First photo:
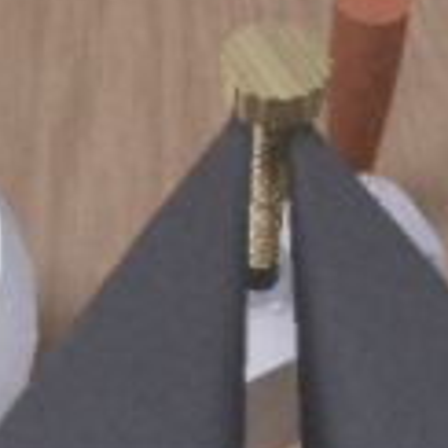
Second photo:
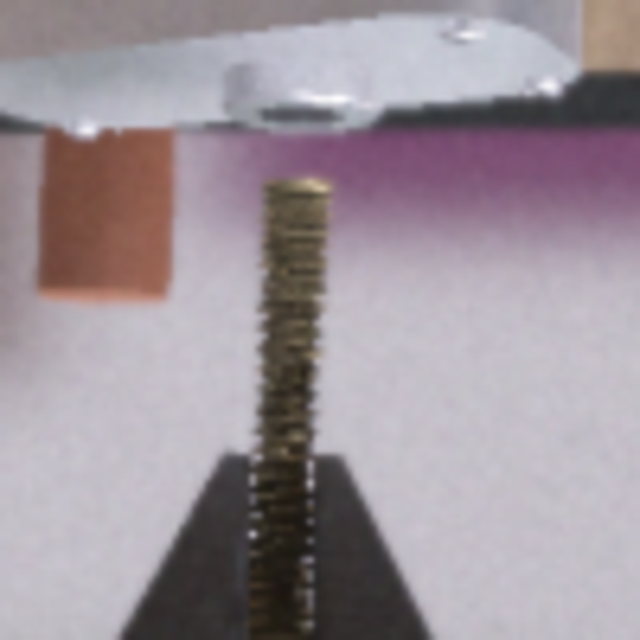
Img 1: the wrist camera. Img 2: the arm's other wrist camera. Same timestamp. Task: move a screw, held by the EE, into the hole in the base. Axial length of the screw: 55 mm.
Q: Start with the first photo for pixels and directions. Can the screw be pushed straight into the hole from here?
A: Yes. It's lined up and straight, so guide it straight in.
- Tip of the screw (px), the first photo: x=260, y=252
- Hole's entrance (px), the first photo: x=259, y=271
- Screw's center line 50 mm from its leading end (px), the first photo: x=274, y=81
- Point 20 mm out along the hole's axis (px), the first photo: x=261, y=215
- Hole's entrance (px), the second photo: x=300, y=115
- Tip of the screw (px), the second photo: x=297, y=183
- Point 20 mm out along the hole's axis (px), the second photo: x=295, y=302
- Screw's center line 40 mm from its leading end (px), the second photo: x=278, y=566
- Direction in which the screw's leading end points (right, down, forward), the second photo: [0.05, -0.99, 0.11]
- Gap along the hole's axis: 7.3 mm
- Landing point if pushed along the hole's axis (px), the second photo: x=299, y=115
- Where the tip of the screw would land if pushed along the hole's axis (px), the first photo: x=259, y=272
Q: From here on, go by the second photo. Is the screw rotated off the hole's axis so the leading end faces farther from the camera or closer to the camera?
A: Closer
